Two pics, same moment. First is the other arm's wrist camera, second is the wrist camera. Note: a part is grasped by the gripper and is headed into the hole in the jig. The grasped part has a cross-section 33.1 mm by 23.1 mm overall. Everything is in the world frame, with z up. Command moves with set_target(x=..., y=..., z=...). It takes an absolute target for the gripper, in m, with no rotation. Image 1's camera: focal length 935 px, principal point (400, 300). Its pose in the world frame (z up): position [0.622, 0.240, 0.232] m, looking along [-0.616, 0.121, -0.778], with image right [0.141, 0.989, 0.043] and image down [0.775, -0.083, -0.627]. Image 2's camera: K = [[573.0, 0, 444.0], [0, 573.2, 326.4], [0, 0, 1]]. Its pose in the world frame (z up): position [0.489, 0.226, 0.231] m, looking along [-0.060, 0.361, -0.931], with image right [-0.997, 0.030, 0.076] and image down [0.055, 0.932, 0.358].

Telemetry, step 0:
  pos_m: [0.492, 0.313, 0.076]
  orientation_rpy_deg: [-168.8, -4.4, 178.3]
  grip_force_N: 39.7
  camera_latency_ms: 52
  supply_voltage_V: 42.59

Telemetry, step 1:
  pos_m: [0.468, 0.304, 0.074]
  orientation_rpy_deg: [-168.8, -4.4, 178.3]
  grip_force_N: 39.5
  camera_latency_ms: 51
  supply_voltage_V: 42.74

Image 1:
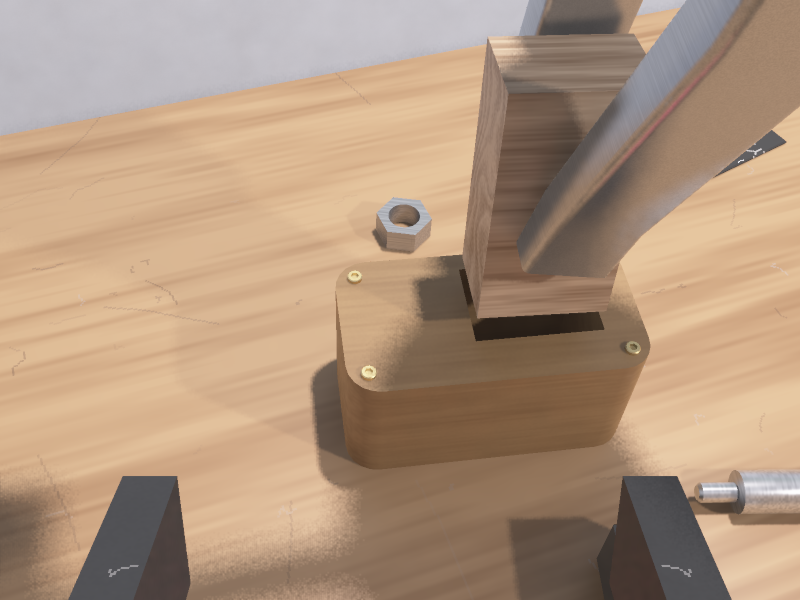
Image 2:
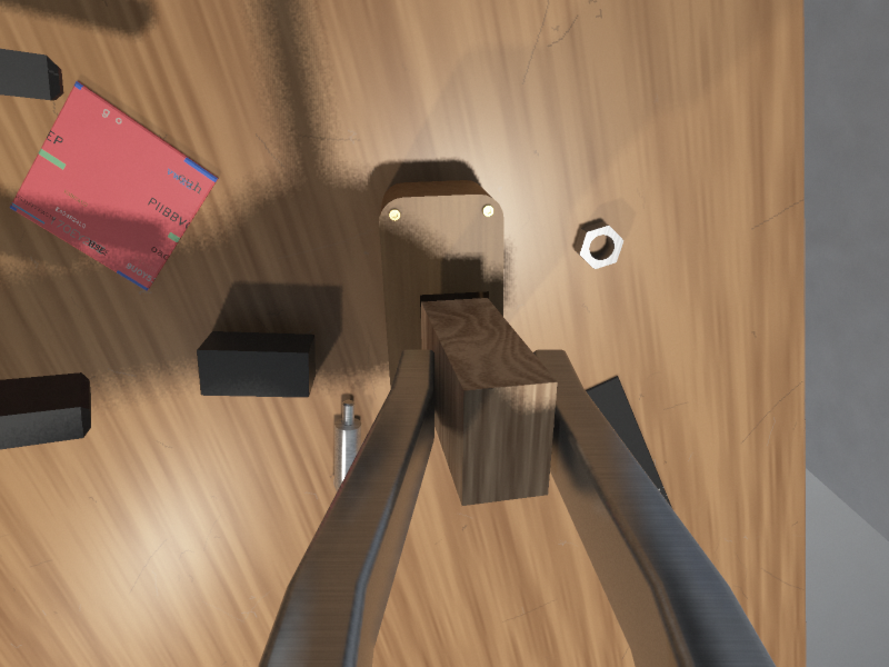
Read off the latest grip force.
39.5 N

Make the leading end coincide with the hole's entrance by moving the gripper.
set_target(x=0.467, y=0.305, z=0.066)
